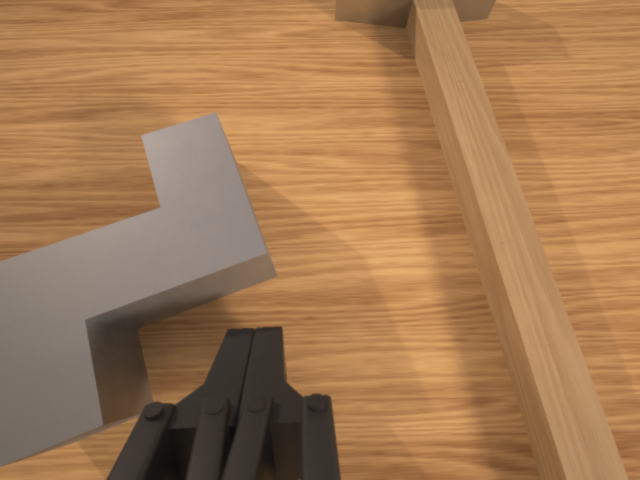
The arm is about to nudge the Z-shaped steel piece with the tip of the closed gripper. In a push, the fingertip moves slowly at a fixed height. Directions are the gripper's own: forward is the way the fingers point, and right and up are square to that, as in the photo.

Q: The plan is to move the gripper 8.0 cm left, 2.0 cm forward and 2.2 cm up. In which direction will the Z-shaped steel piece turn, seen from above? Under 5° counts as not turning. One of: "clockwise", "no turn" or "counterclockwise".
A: clockwise

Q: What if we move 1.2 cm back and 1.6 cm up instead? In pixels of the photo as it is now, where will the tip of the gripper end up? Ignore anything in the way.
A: [248, 339]
